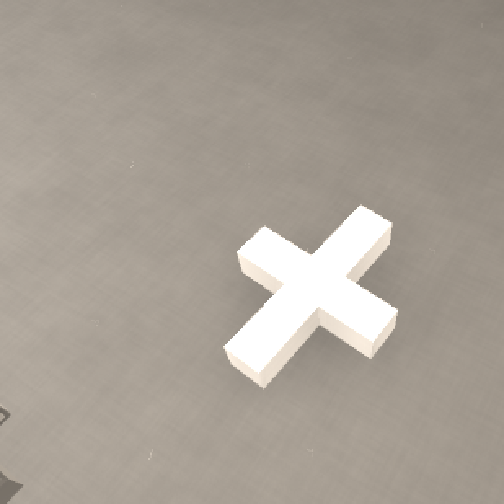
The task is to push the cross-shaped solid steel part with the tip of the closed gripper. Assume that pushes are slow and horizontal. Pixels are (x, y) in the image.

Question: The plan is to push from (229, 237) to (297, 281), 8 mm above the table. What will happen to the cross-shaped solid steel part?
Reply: It slides along with almost no turn.
